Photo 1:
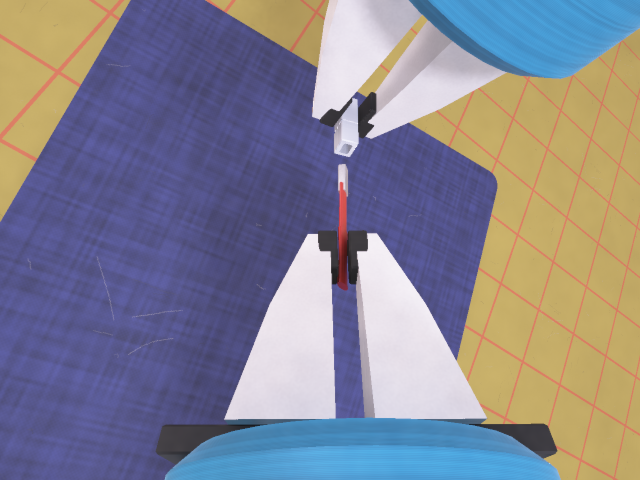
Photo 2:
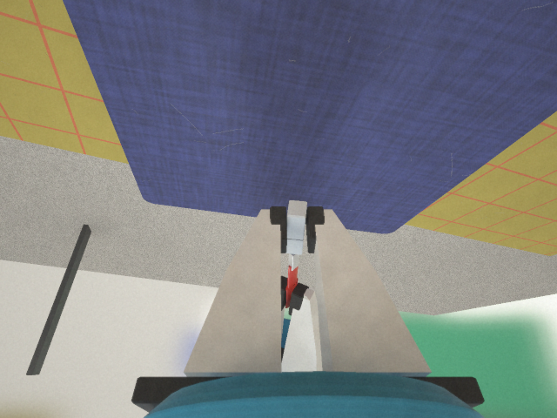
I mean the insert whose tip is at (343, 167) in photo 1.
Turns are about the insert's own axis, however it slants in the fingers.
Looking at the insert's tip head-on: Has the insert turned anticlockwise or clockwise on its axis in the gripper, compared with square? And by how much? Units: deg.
17° clockwise
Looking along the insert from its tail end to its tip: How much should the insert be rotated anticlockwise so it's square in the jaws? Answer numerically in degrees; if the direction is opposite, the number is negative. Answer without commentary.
-17
